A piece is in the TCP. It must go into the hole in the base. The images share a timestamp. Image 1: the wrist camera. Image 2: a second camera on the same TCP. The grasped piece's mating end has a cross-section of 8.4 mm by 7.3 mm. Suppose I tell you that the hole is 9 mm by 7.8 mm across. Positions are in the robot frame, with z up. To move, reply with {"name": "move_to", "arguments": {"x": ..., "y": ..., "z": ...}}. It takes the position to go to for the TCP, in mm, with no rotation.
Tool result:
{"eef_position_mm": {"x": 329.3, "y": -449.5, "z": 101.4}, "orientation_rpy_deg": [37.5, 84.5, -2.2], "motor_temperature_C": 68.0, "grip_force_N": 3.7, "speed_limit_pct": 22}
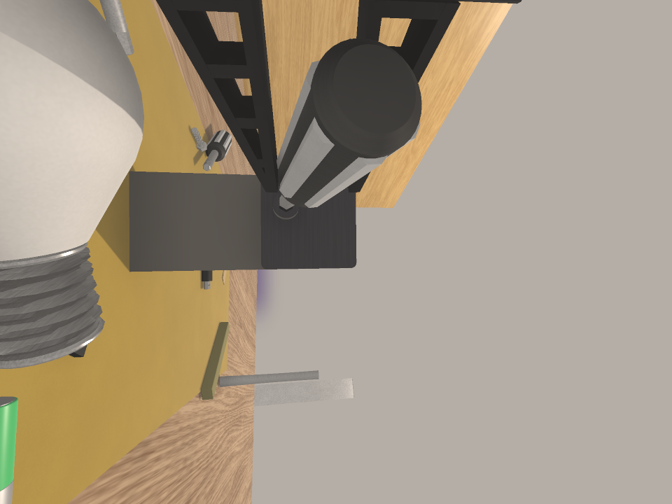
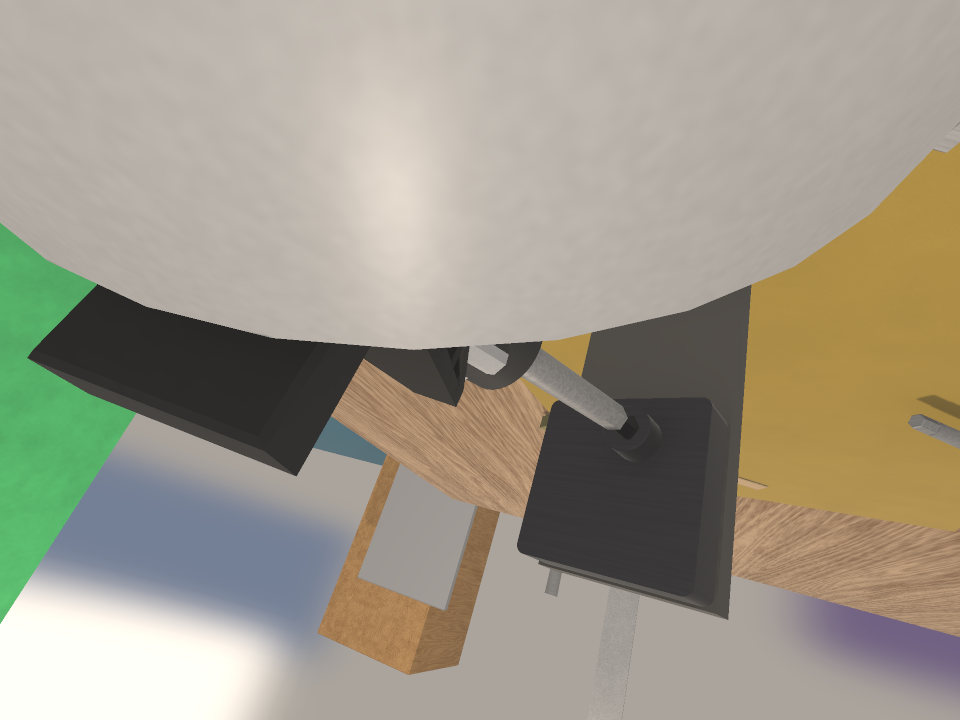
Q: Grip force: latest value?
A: 3.7 N
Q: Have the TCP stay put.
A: {"name": "move_to", "arguments": {"x": 329.3, "y": -449.5, "z": 101.4}}
